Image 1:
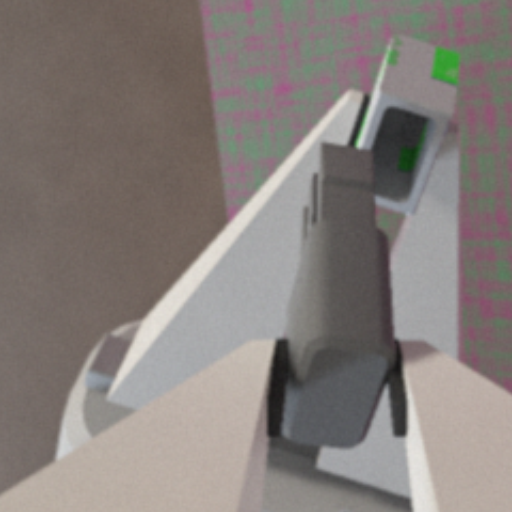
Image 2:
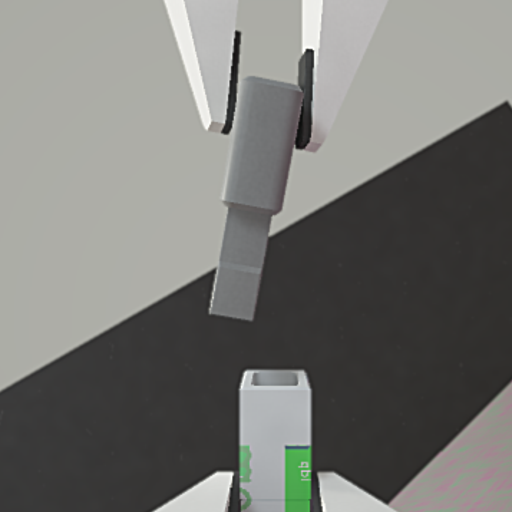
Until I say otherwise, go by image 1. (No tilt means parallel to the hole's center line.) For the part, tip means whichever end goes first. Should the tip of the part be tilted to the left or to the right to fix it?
The tip should be tilted to the right.

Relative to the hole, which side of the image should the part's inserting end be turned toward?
Right

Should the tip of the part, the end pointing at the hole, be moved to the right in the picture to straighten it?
Yes

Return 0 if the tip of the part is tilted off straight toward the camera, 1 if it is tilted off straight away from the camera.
0

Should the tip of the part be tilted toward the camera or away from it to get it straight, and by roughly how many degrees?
Away from the camera, 7°

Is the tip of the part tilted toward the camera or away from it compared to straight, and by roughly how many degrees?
Toward the camera, 7°

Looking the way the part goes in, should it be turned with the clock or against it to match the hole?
With it

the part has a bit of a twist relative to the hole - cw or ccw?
ccw

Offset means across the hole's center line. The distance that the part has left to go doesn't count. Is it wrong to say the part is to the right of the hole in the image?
Yes

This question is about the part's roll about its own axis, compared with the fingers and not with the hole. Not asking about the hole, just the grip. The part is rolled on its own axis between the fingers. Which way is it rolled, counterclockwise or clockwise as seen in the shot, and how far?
Clockwise, 12°
